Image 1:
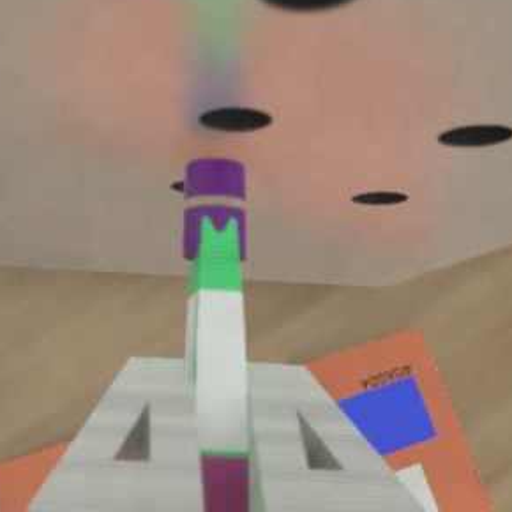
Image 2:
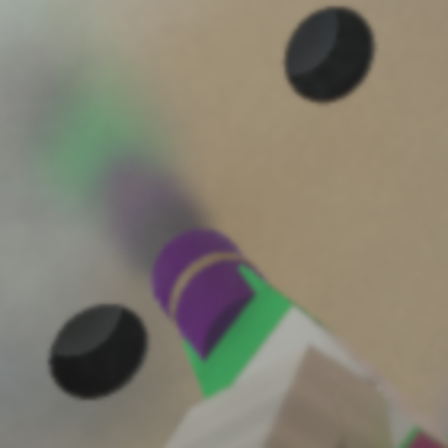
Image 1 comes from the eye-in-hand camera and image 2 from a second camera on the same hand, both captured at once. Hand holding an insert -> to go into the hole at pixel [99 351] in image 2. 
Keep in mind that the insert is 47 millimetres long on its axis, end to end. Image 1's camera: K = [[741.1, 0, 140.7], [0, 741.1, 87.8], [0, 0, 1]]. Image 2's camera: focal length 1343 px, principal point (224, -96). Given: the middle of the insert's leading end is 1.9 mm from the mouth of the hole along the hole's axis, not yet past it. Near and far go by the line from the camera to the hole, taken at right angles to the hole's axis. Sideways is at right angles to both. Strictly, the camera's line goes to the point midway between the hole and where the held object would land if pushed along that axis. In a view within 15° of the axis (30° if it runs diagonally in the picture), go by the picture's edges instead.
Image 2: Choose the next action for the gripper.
Move the insert 7.1 mm left and 1.9 mm away from the camera. Then slide it straight in.
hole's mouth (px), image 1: (235, 120)
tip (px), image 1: (215, 166)
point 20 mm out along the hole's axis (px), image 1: (236, 378)
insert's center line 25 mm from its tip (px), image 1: (212, 473)
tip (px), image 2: (194, 270)
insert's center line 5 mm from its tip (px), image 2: (227, 312)
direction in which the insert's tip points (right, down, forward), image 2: [-0.38, -0.21, 0.90]
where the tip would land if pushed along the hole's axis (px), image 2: (182, 256)
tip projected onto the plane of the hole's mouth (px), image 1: (215, 146)

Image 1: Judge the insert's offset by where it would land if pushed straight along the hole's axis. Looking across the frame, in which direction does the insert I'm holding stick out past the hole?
To the left.

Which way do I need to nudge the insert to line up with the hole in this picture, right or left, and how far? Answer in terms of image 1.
Right, 1.8 mm
